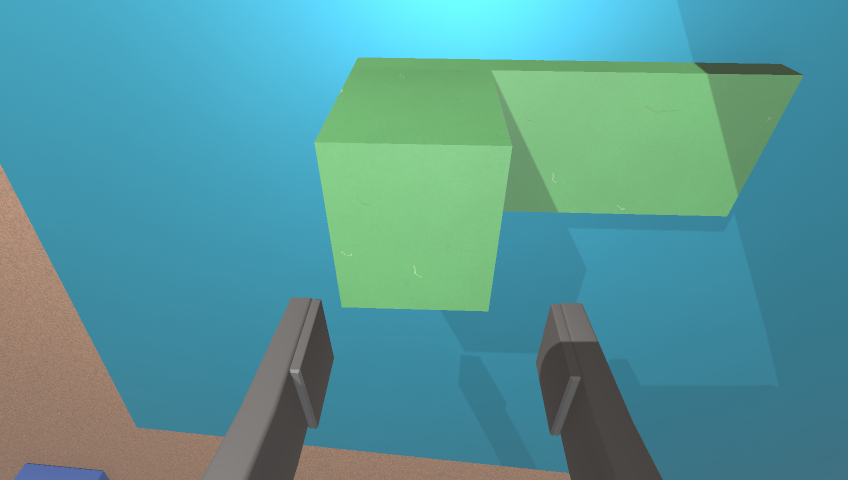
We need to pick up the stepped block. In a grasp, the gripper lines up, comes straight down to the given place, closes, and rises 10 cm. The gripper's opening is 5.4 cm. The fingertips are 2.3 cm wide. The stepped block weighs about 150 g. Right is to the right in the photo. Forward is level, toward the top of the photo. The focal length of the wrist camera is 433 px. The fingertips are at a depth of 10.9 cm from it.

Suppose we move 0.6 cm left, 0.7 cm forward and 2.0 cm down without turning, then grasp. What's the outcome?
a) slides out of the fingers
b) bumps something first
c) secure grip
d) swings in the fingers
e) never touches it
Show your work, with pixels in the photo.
Open fingertips: [318, 257] and [512, 260]
Their height above the table: 4.9 cm
Way in: clear.
The fingers overlap it by 1.0 cm from their tips.
Width at the pads: 4.0 cm
Once gripped, the pads press on it head-on.
Weight: about 150 g
Center of mass: [480, 166], 2.5 cm horizontally from the middle of where it's gripped
The pads can hold that.
Answer: c

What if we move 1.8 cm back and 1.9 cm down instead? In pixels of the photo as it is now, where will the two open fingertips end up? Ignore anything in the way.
[348, 320] and [521, 324]

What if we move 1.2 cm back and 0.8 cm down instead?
[340, 335] and [529, 340]

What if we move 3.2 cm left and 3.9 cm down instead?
[254, 233] and [419, 236]

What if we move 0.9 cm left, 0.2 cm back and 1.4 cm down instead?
[307, 293] and [499, 297]
